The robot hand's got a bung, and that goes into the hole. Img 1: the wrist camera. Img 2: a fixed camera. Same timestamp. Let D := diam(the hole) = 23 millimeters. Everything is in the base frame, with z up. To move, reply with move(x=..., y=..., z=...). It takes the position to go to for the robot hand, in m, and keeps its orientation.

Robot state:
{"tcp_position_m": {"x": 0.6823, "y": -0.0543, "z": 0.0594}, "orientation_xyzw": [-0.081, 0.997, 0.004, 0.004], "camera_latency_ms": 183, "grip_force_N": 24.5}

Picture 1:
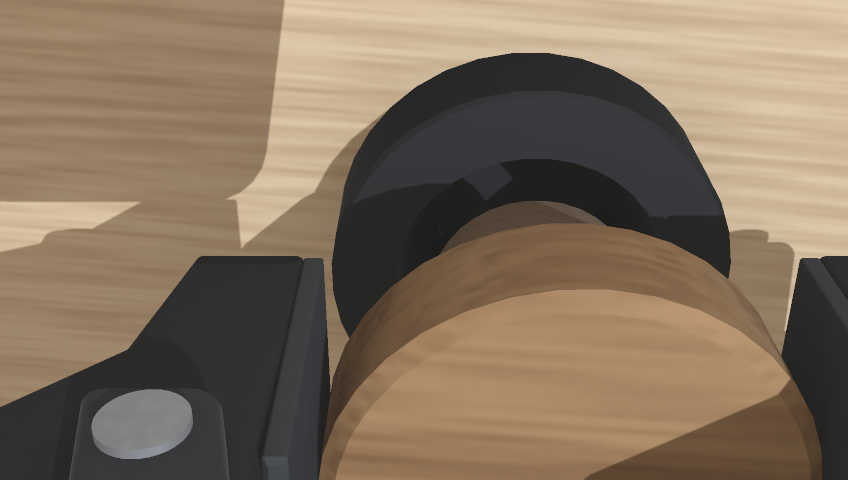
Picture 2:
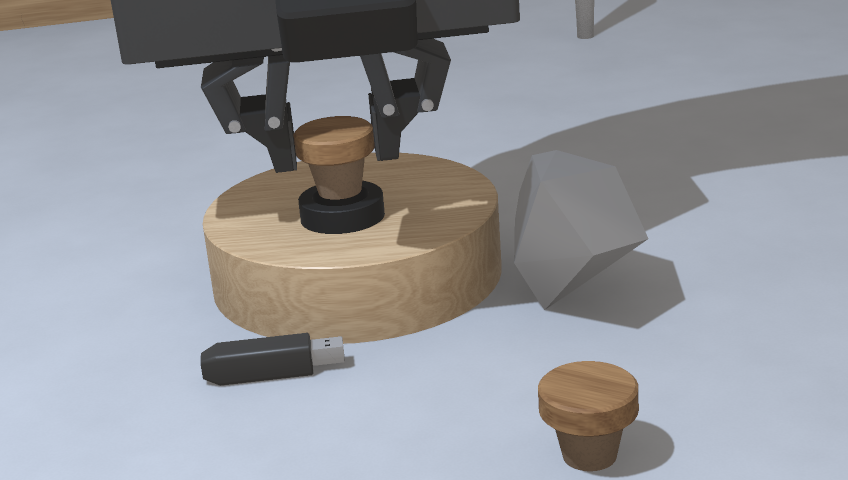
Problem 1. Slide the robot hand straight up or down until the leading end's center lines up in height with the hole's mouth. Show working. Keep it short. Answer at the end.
Now at {"x": 0.6823, "y": -0.0543, "z": 0.0594}
Move by {"x": 0.0000, "y": 0.0000, "z": -0.0017}
x: 0.6823 + 0.0000 = 0.6823
y: -0.0543 + 0.0000 = -0.0543
z: 0.0594 - 0.0017 = 0.0577
Answer: move(x=0.6823, y=-0.0543, z=0.0577)
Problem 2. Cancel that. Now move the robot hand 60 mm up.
move(x=0.6823, y=-0.0543, z=0.1194)
